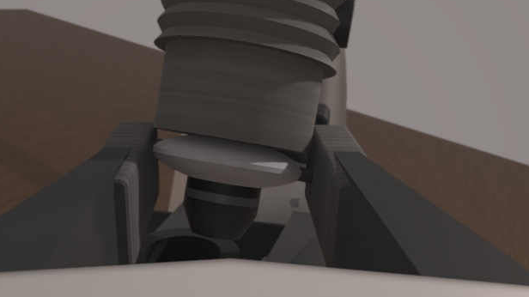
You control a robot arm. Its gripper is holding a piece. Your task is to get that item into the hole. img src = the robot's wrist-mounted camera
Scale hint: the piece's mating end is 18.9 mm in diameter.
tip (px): (215, 234)
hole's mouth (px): (182, 253)
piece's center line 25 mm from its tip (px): (232, 136)
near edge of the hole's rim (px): (181, 273)
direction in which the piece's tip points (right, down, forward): [-0.17, 0.98, 0.06]
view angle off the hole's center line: 61°
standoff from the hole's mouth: 6 mm
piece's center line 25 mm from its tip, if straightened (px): (216, 139)
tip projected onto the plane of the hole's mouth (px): (215, 257)
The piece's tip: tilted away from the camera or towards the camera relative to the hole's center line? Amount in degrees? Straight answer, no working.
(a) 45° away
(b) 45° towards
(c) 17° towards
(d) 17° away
c
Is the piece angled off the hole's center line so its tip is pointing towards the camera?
yes
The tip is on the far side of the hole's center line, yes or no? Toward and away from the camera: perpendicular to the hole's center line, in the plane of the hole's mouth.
no
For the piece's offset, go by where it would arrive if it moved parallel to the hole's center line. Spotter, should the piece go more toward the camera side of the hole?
No
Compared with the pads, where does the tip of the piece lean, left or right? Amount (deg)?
left, 9°
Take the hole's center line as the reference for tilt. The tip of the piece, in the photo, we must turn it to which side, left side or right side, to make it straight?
right
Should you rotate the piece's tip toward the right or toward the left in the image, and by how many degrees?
Toward the right, 10°
